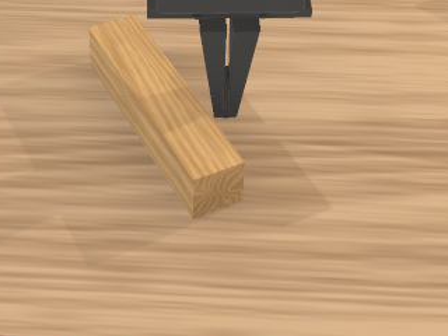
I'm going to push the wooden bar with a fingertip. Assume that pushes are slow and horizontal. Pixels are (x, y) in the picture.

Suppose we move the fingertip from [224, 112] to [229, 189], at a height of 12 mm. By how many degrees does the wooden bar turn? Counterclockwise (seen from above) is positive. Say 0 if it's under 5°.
-10
